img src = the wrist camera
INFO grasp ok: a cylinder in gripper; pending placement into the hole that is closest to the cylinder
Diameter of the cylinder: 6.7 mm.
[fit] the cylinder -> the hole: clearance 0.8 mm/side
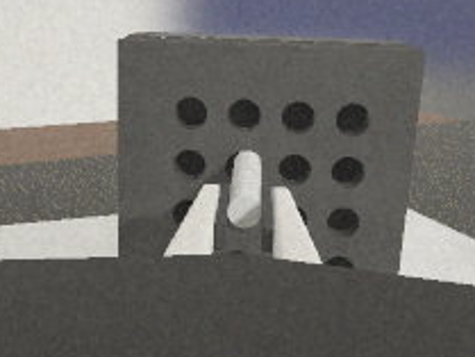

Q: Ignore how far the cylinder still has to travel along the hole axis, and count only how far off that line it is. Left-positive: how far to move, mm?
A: 1 mm
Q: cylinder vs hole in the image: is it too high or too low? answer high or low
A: high
